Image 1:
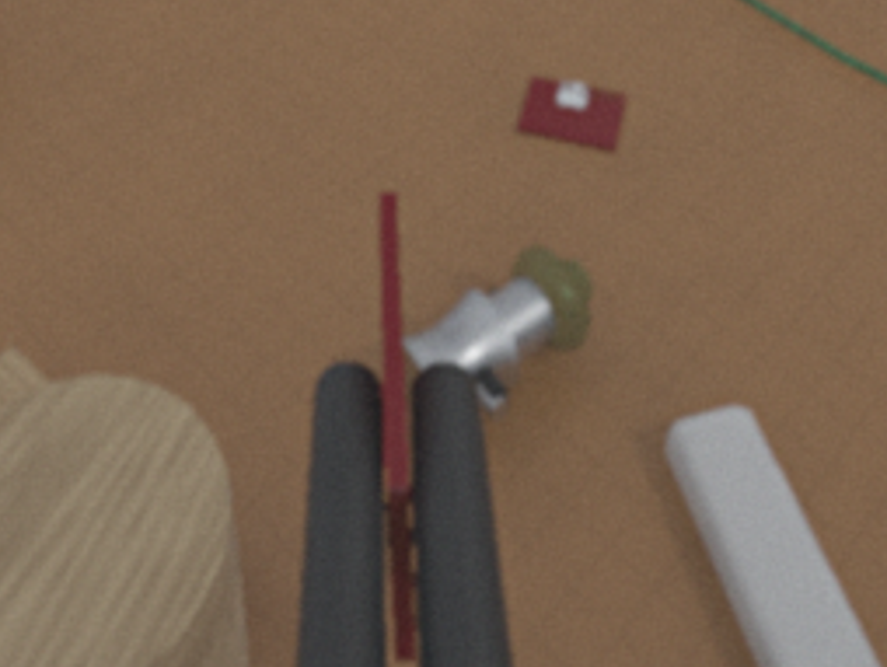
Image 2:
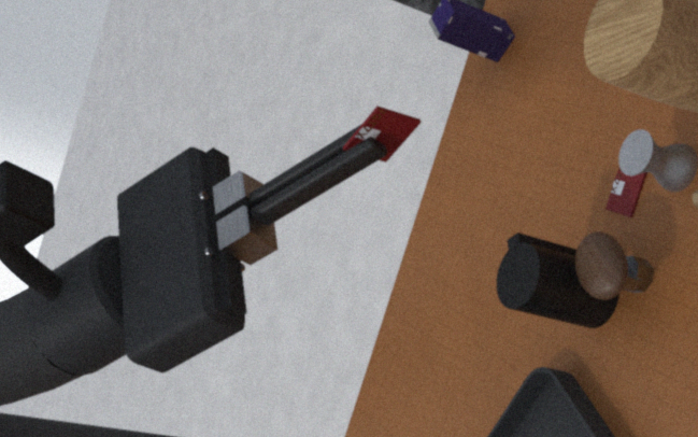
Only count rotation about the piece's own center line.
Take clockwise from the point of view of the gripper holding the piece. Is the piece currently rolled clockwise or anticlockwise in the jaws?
Anticlockwise
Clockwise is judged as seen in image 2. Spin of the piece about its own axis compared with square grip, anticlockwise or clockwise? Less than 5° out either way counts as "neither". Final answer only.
neither
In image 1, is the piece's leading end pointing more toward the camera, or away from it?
Away
